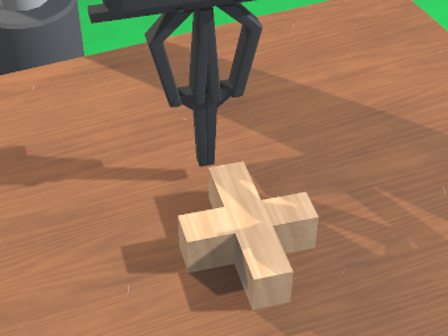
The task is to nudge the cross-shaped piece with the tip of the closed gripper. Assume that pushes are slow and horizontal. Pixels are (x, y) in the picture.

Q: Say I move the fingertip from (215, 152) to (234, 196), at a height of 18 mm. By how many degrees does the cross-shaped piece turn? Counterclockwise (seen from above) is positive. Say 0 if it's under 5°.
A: 0
